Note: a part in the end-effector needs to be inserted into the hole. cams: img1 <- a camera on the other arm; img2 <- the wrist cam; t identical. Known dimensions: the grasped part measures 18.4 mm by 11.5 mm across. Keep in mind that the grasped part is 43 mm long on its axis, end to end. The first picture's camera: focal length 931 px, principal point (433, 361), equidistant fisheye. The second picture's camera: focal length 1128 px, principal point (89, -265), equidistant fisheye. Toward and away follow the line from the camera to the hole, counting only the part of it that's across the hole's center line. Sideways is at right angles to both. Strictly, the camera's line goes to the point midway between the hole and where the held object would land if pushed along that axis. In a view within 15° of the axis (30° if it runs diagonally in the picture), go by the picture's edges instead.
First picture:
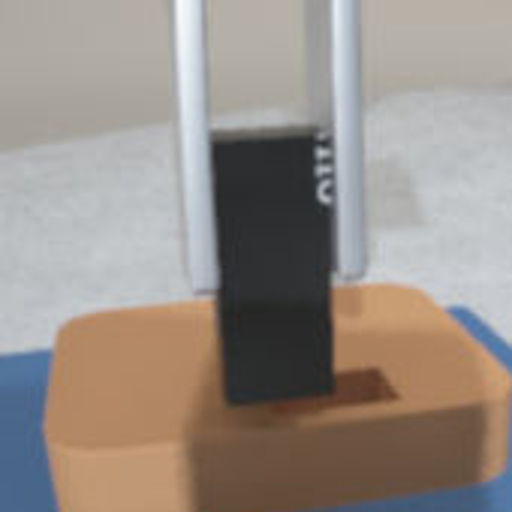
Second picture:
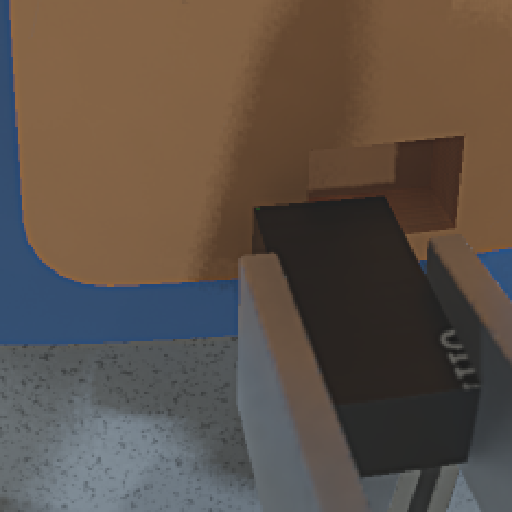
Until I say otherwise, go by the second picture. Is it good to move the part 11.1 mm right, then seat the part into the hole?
Yes. It's already straight, so go ahead.
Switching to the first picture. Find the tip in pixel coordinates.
(275, 388)
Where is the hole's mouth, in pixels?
(329, 390)
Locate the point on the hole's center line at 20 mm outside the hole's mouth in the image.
(326, 282)
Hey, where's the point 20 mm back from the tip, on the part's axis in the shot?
(269, 275)
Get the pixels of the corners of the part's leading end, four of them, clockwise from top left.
(218, 381), (321, 369), (335, 395), (226, 408)
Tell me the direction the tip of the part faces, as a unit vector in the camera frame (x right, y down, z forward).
[-0.01, 0.92, 0.38]
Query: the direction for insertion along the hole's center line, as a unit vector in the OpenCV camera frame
[-0.01, 0.92, 0.38]
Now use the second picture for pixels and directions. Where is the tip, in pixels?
(317, 236)
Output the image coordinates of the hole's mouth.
(385, 191)
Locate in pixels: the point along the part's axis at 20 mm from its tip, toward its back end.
(348, 317)
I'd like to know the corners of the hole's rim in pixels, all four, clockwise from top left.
(309, 150), (464, 135), (455, 228), (305, 244)
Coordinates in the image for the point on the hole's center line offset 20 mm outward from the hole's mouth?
(423, 265)
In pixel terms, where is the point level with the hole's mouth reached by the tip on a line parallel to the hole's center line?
(312, 223)
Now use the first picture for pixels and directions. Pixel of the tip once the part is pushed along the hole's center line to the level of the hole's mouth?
(276, 406)
